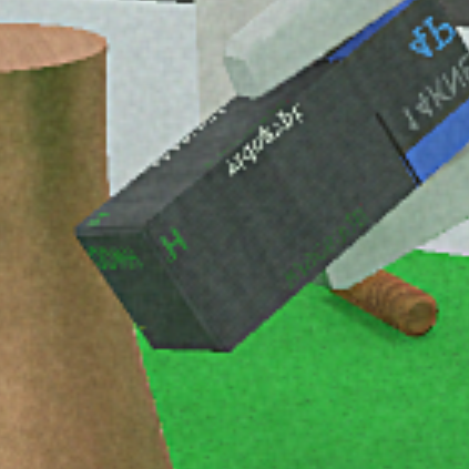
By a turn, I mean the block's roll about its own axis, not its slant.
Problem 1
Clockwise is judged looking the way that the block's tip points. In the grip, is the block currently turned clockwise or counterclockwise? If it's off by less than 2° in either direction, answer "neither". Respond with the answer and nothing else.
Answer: clockwise
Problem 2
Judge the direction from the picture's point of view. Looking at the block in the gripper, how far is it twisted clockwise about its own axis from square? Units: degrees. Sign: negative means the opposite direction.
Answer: -13
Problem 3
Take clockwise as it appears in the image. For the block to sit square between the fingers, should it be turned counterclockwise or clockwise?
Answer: clockwise
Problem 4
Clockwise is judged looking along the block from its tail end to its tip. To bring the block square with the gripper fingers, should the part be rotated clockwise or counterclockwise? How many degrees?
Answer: 13° counterclockwise
